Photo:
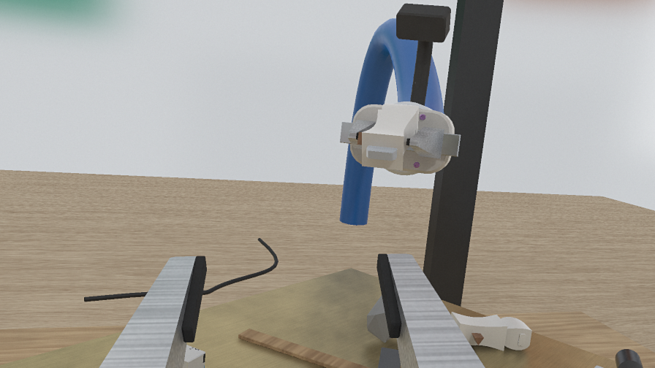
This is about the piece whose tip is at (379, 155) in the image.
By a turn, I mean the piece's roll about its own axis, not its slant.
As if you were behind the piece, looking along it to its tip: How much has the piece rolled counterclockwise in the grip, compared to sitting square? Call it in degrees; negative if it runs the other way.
-1

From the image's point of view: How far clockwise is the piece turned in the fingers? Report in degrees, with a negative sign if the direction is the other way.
-1

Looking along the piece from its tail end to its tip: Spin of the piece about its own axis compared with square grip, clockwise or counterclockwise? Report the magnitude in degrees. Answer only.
1 degree clockwise
